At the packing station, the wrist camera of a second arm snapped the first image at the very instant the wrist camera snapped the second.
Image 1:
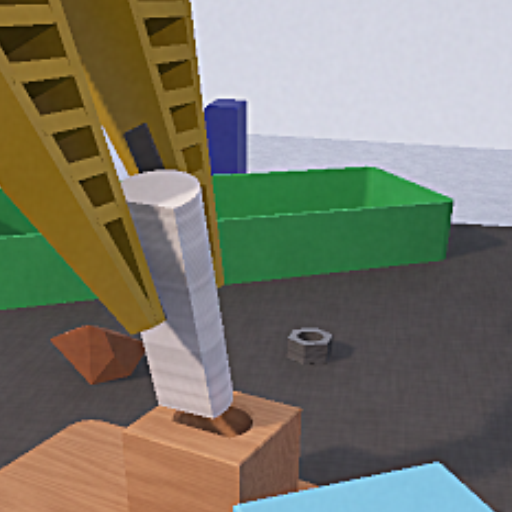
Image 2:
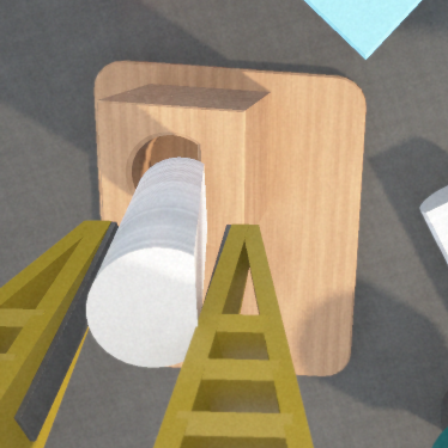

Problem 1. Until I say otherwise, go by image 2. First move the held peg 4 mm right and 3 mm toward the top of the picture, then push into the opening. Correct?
Not yet. That move goes the wrong way. Tilt the held peg's rear end 14° left, pivoting on its leading end. Roll it 2° clockwise, as seen from its rear end. Move the held peg 4 mm left and 3 mm toward the top of the picture. Then push it straight in.
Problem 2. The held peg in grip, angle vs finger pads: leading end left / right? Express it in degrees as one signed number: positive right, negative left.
-14
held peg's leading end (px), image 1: (196, 398)
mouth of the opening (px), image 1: (214, 418)
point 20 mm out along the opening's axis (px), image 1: (212, 342)
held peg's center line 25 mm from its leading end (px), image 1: (177, 309)
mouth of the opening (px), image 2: (172, 177)
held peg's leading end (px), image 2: (180, 197)
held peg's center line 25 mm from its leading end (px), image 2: (172, 239)
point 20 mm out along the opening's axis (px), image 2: (137, 204)
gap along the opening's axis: 7 mm
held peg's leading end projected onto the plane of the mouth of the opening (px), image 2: (190, 189)
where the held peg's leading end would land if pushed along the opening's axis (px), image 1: (196, 422)
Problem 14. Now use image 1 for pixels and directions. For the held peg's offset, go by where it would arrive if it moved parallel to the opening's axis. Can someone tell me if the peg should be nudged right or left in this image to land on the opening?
It should be nudged right.
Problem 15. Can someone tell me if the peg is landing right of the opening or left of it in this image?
It's landing left of it.
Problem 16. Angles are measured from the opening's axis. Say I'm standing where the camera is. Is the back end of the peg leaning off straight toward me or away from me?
Toward
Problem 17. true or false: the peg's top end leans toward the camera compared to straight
true
